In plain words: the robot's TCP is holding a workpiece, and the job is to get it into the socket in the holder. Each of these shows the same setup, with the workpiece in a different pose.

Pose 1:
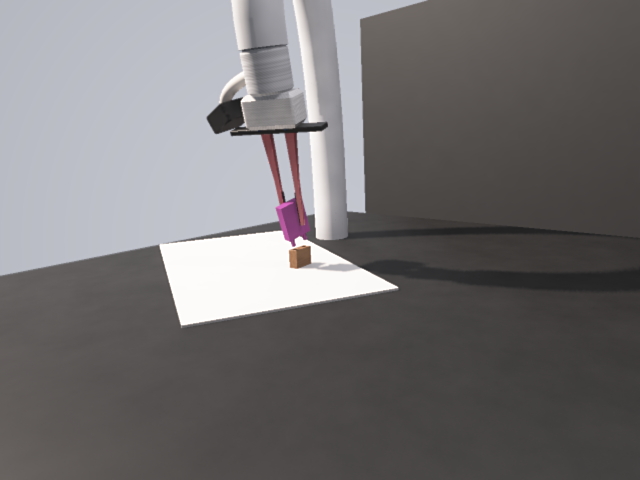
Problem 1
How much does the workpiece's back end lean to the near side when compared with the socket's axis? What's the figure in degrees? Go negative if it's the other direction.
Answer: 15
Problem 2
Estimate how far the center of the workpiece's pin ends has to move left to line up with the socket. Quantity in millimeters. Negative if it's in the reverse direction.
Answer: 0.2
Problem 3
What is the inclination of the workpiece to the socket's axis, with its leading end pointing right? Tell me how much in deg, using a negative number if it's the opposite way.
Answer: 11
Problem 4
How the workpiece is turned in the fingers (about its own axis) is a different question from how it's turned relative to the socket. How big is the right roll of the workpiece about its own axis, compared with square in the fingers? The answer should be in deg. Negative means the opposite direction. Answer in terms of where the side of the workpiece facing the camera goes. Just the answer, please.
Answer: -28
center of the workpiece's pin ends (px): (299, 242)

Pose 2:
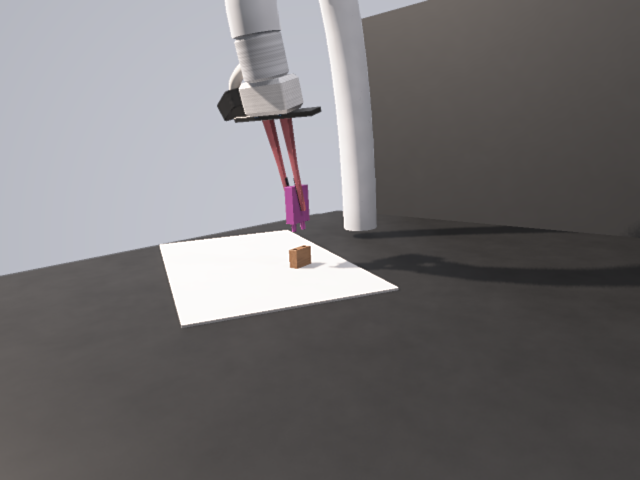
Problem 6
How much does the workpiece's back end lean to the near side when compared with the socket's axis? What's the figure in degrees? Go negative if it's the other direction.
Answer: 0
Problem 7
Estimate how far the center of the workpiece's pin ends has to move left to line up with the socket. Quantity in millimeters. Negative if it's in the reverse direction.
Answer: 0.0
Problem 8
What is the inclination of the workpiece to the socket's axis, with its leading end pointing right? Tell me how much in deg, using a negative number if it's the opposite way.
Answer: 0
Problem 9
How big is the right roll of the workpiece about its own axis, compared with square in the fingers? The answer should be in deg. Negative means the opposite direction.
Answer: 0
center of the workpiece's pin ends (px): (298, 230)

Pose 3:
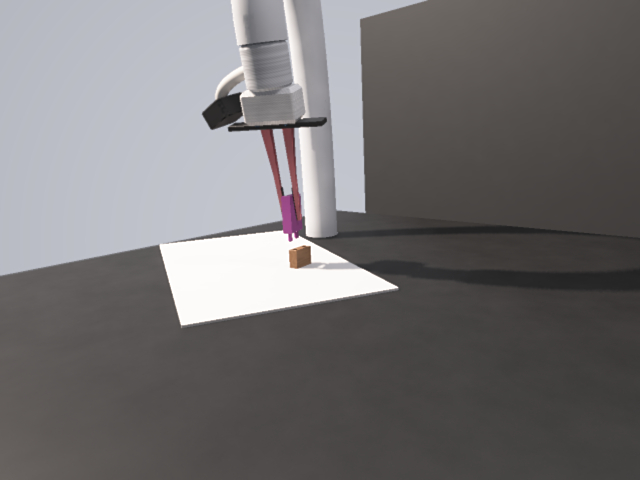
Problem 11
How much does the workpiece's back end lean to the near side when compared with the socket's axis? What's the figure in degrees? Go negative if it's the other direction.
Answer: 0
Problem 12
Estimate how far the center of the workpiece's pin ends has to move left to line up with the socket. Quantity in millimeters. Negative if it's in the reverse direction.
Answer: -7.1
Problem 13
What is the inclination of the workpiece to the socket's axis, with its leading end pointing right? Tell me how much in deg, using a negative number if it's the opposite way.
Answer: 0
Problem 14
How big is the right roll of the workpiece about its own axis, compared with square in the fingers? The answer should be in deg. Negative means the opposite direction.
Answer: -3
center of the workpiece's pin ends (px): (293, 239)

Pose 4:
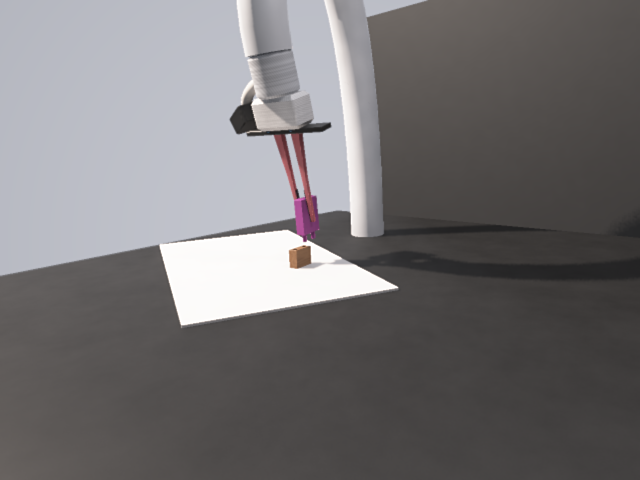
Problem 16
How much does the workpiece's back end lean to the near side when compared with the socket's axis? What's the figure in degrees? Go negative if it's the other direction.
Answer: 4
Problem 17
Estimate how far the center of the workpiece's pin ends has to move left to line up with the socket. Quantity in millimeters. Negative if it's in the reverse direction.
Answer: 12.6
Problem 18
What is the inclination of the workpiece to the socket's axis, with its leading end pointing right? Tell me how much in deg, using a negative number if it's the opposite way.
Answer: 2
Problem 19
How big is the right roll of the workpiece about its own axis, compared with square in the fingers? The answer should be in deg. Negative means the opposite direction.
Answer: 0
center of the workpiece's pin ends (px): (309, 240)

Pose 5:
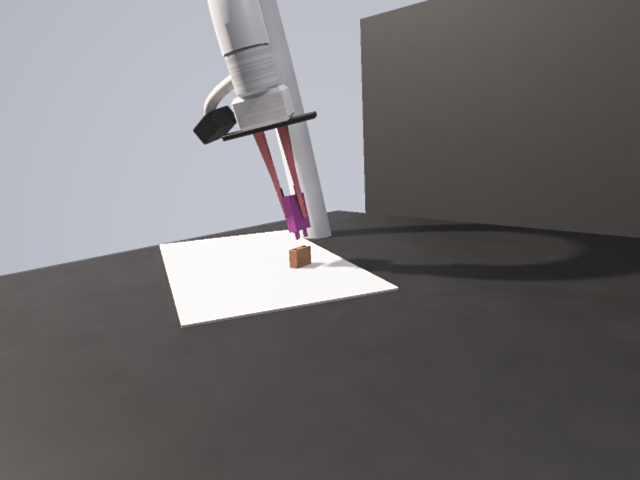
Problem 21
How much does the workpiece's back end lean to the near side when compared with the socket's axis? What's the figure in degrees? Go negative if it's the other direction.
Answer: -6
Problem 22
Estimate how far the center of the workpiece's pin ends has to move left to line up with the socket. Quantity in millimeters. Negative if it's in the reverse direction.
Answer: 3.6
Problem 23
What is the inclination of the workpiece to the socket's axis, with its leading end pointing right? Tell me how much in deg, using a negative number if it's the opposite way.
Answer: 9
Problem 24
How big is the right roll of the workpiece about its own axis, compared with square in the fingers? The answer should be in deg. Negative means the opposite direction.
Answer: -20
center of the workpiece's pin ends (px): (302, 238)

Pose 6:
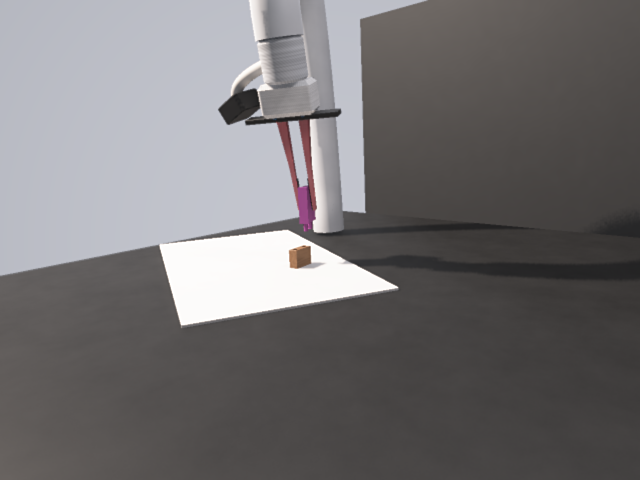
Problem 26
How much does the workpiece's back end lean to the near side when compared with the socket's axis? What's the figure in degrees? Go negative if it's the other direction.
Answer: 0
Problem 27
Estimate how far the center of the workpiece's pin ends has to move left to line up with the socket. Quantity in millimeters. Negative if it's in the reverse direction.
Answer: 12.1
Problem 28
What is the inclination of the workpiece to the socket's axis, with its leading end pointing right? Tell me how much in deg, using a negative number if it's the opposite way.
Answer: 0
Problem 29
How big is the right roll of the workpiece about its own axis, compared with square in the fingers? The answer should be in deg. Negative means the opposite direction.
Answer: 0
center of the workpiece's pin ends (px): (308, 229)

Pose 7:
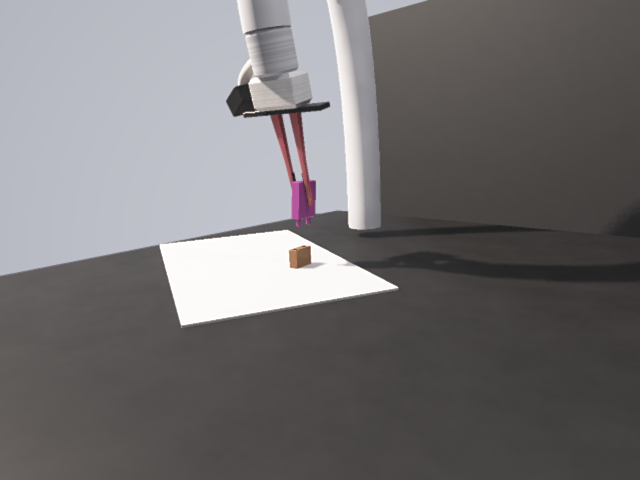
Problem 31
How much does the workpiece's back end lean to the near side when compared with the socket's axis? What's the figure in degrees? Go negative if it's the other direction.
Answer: 3
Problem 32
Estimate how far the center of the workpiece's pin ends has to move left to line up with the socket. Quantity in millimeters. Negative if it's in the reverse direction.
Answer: 6.2
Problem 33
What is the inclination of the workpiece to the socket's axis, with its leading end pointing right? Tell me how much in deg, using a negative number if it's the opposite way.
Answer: -4
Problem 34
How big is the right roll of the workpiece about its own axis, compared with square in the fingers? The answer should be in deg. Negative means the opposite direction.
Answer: -4
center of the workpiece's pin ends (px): (303, 225)
